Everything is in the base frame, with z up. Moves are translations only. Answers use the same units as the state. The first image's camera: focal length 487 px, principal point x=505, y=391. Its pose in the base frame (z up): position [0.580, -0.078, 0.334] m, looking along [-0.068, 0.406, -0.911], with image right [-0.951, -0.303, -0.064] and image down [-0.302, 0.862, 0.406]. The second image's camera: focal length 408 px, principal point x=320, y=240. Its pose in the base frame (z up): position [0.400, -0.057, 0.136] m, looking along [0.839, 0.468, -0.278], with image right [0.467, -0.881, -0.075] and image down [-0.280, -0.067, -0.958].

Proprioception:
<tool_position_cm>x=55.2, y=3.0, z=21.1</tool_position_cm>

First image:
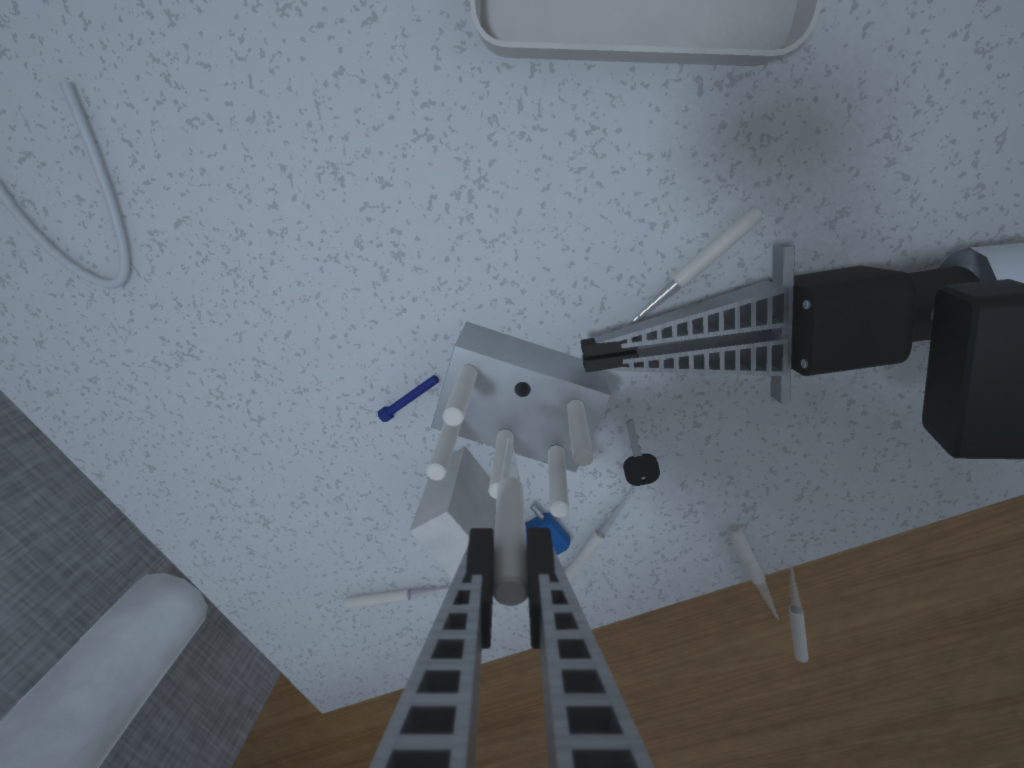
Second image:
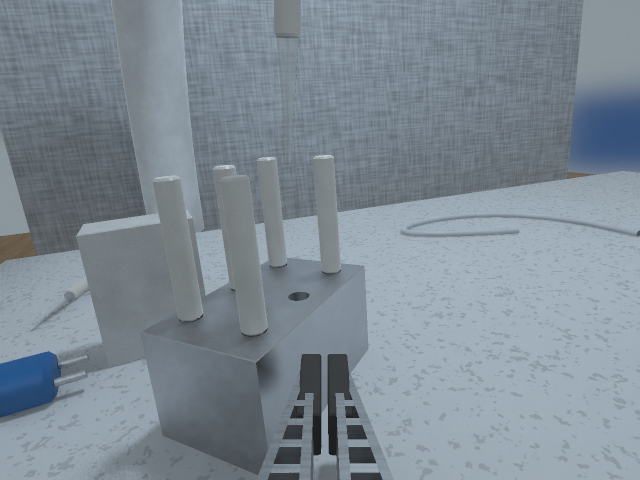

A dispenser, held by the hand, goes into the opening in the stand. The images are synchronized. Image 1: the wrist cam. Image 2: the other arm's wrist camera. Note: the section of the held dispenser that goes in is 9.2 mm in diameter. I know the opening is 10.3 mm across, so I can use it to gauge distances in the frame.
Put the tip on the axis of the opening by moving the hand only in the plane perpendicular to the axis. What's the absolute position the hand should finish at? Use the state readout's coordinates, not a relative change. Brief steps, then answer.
Now at x=55.2, y=3.0, z=21.1
Move by x=-0.4, y=-0.1, z=0.0
x: 55.2 - 0.4 = 54.8
y: 3.0 - 0.1 = 2.9
z: 21.1 + 0.0 = 21.1
=> x=54.8, y=2.9, z=21.1
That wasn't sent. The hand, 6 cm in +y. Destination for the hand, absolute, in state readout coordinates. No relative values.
x=55.2, y=9.0, z=21.1
